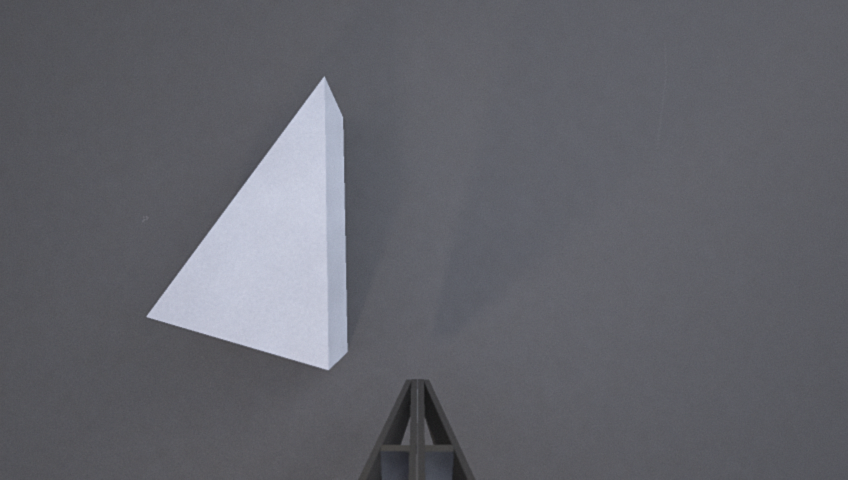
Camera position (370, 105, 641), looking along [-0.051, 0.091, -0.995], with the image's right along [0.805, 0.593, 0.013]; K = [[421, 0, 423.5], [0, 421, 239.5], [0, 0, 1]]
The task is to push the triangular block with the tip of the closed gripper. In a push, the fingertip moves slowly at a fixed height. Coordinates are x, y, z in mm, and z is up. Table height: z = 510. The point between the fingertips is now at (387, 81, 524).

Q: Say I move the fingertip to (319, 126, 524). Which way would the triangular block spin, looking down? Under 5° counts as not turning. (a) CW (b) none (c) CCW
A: c

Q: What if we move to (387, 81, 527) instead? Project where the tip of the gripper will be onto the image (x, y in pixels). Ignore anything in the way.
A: (417, 397)

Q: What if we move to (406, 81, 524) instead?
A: (474, 438)

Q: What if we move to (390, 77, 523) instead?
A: (415, 414)
